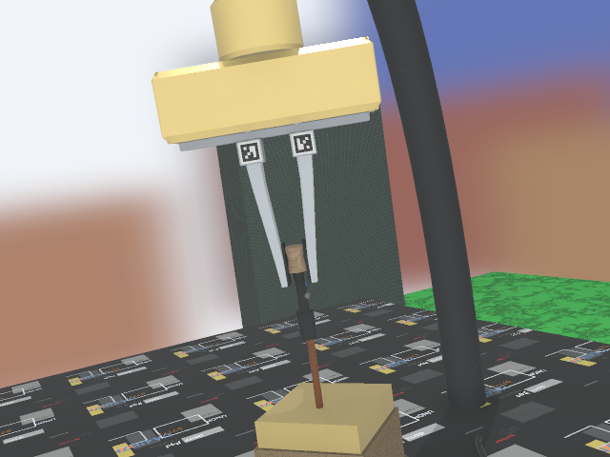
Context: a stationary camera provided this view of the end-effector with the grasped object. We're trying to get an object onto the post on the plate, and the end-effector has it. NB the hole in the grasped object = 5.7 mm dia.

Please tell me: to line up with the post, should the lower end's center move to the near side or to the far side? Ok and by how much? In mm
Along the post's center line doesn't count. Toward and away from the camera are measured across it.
Can't tell exactly from this view: somewhere between 1.0 mm to the near side and 12.0 mm to the far side. A closer look or another angle would help.
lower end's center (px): (309, 337)
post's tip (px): (310, 339)
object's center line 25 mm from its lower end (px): (303, 305)
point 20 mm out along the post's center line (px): (306, 313)
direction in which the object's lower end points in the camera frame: [0.16, 0.98, 0.12]
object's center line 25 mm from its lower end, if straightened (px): (304, 304)
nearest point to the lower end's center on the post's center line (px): (310, 336)
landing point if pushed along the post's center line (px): (309, 340)
